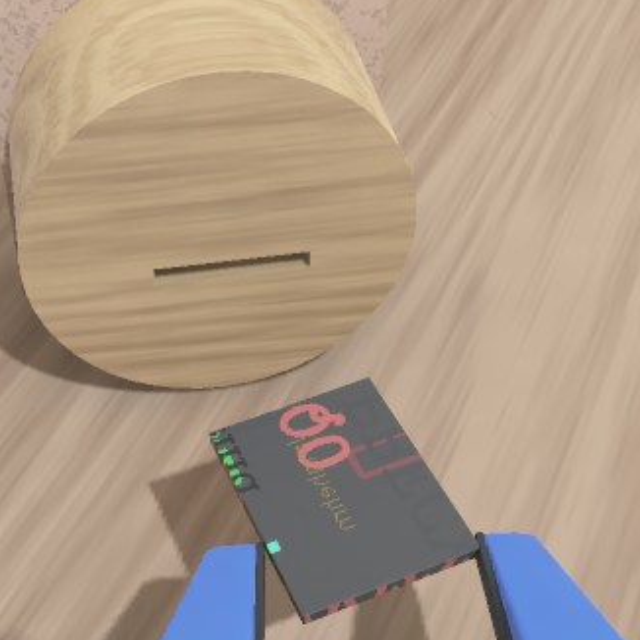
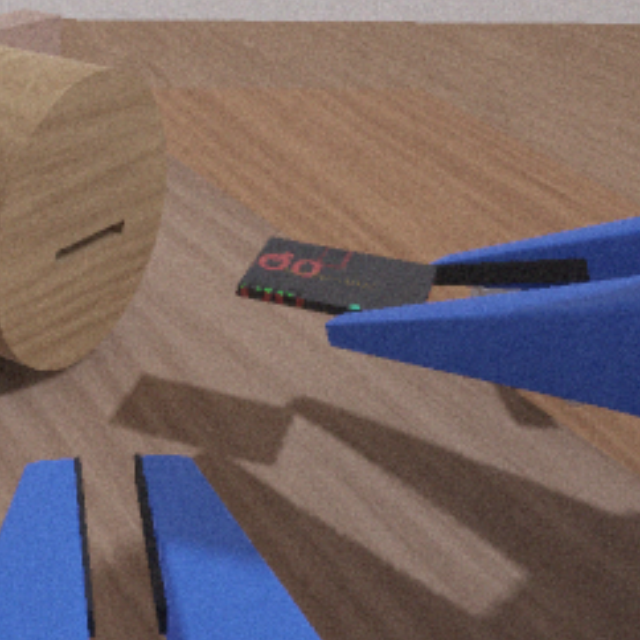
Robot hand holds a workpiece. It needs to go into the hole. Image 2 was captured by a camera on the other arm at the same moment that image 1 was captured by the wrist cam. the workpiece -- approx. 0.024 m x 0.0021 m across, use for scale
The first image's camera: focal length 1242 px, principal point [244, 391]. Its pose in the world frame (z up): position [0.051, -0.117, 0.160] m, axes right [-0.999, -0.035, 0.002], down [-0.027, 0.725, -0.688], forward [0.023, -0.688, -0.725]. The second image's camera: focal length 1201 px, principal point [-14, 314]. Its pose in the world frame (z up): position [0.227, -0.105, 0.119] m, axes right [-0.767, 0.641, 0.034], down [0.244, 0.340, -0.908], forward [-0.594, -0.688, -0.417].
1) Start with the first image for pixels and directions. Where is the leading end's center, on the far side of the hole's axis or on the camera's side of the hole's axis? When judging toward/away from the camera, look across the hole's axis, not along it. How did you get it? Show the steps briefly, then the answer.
The first image: leading end at [289, 408], hole at [232, 268]
The second image: leading end at [253, 264], hole at [90, 242]
Let g be the gap along the axis, d the offset away from the first image's camera, and s the offset to the right in the first image
s ≈ 2.9 mm
In the first image it looks 20.7 mm out along the axis: 0.67 g + 0.75 d - 0.01 s = 20.7
In the second image it looks -4.9 mm across the axis (down is positive): 0.81 d - 0.58 s = -4.9
Solving: g = 35.4 mm, d = -4.0 mm
=> camera's side
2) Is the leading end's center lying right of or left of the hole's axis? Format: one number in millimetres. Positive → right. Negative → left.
+2.9
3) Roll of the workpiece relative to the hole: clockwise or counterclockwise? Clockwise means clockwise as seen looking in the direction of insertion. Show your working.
Across its leading end, its midline runs from [209, 437] to [368, 381]
Matched to the hole, that would run from [208, 432] to [368, 385]
So it's rolled about 4° counterclockwise
=> counterclockwise
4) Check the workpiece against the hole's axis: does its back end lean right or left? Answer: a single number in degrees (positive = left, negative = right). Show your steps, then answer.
Leading end at [289, 408]
30 mm back along its center line: [386, 573]
If it were straight, that would be at [338, 586]
The difference has a component of 49.4 px right
At about 8.16 px/mm, that's 49.4 / 8.16 = 6.1 mm
Its back end leans asin(6.1 / 30) = 12° that way, so its leading end points left
=> -12
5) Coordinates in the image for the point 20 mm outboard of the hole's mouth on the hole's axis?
[255, 355]
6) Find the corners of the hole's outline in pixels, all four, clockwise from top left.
[153, 269], [310, 251], [309, 268], [154, 286]
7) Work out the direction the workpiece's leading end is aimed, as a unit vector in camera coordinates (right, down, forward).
[-0.37, -0.67, 0.65]
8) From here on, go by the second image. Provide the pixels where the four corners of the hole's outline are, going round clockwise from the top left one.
[56, 251], [124, 219], [122, 234], [55, 267]
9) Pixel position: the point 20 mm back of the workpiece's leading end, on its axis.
[359, 285]
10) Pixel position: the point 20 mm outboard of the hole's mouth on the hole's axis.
[174, 267]
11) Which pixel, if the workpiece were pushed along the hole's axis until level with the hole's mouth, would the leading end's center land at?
[97, 220]
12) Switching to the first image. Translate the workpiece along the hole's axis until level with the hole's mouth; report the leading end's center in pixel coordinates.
[245, 246]
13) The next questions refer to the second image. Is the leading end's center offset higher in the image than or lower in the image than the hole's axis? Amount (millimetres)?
4.9 mm higher
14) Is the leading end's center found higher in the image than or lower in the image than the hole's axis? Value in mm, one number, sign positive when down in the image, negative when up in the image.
-4.9
